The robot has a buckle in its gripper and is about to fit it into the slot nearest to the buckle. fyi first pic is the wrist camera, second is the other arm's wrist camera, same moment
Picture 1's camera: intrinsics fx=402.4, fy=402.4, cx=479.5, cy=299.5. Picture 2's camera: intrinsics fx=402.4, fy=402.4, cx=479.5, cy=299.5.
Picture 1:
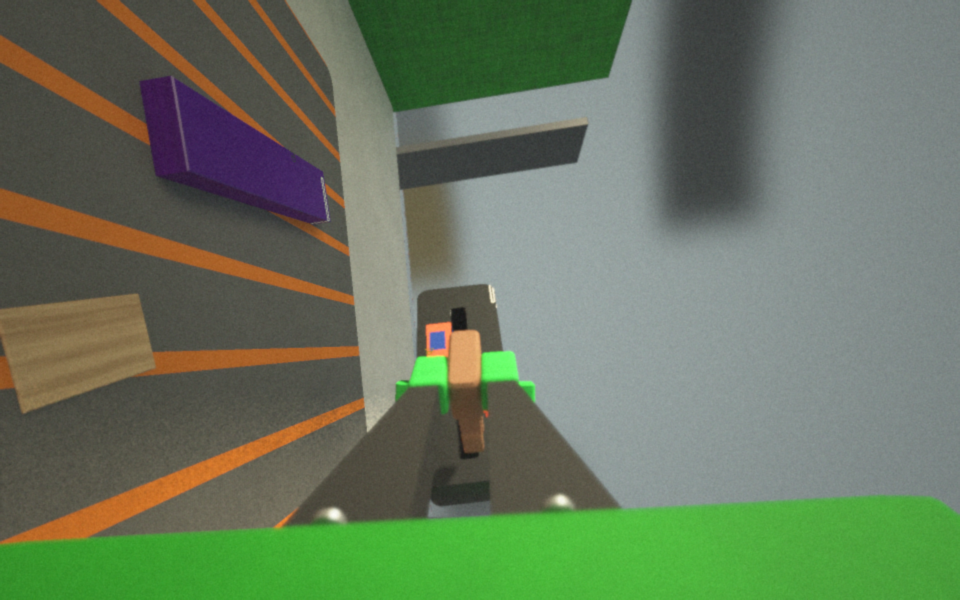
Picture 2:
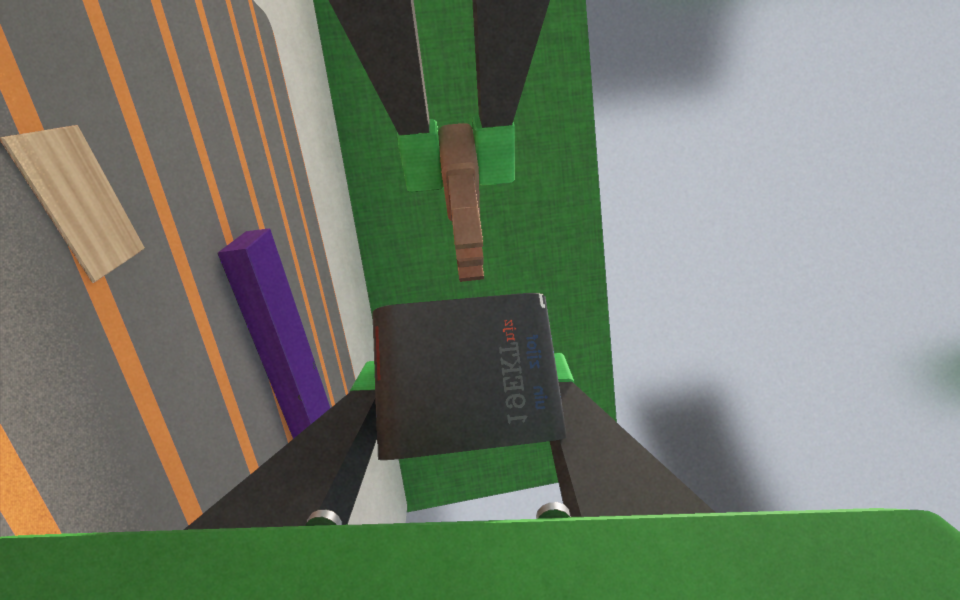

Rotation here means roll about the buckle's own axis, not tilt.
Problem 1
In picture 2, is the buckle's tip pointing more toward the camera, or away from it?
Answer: toward
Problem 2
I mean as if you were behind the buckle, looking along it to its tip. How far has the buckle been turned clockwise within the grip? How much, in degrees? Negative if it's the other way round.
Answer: 0.0
